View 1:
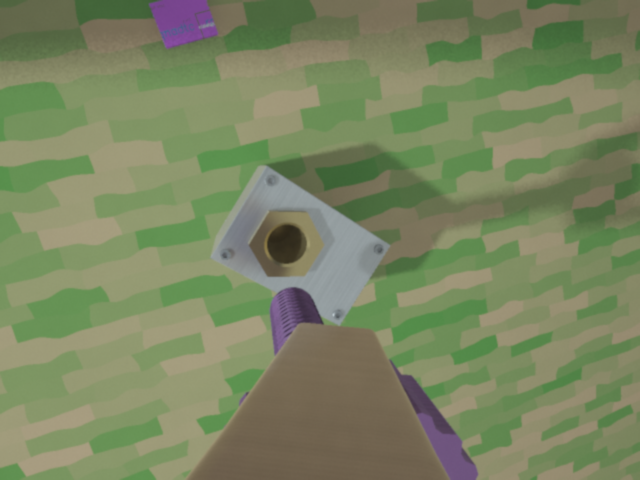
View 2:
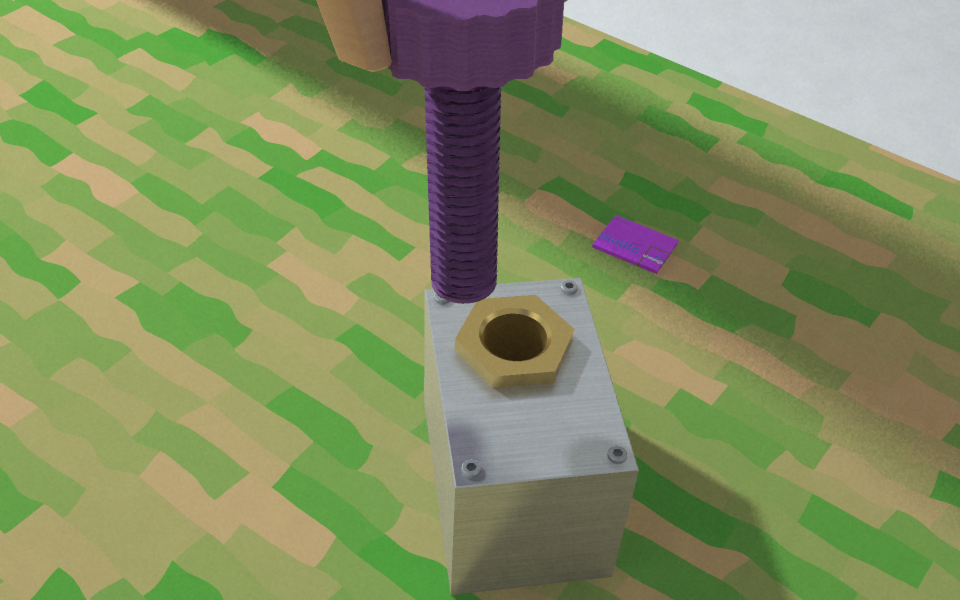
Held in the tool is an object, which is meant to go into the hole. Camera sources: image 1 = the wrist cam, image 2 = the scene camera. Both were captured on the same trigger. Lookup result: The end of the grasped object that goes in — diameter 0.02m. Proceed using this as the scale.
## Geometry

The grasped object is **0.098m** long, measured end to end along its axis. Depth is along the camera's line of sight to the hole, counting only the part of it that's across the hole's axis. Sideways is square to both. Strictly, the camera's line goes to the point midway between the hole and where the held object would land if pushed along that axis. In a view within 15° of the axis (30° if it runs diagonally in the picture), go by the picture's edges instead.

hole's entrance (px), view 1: (287, 244)
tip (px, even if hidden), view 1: (292, 307)
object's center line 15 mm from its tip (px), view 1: (296, 322)
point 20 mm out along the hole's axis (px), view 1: (293, 254)
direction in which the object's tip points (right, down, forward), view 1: [-0.18, -0.20, 0.96]
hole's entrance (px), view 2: (515, 334)
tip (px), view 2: (464, 282)
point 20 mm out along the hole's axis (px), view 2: (519, 290)
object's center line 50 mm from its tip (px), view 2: (463, 141)
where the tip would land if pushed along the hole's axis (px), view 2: (460, 358)
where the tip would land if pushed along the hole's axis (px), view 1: (282, 283)
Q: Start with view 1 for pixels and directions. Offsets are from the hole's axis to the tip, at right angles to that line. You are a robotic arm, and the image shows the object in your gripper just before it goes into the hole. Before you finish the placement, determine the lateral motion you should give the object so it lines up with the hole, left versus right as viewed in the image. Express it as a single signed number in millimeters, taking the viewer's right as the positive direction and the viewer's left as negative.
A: +12 mm
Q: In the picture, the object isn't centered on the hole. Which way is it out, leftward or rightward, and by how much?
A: Leftward, 12 mm
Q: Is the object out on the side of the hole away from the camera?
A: Yes
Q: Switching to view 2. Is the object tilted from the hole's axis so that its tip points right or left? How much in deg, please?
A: right, 2°
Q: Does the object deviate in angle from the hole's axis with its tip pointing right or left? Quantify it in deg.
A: right, 2°
